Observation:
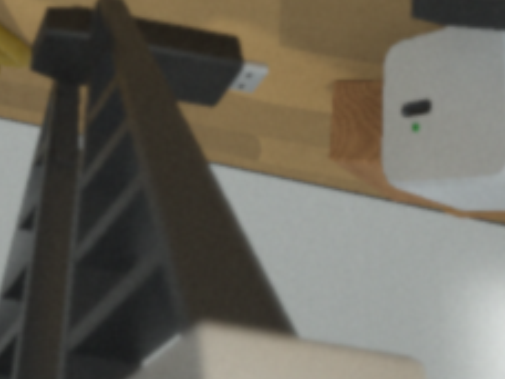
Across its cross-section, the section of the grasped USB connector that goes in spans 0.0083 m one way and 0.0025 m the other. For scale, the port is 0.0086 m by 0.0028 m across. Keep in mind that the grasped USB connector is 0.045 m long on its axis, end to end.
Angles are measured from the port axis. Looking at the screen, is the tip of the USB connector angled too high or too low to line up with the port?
Too high

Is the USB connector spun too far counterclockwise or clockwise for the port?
Counterclockwise

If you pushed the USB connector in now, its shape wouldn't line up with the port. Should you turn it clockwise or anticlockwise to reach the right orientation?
Turn it clockwise.

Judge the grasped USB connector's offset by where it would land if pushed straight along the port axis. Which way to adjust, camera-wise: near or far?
Far.

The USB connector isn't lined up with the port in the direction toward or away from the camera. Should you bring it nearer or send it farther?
Farther

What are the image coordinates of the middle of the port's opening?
[416, 108]

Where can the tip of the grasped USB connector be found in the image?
[259, 78]

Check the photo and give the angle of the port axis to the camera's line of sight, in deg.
50°

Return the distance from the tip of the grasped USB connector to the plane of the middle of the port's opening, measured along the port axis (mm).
42 mm

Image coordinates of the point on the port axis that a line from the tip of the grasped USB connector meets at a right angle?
[252, 46]

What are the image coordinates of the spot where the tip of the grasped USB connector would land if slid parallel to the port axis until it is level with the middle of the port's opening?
[430, 141]
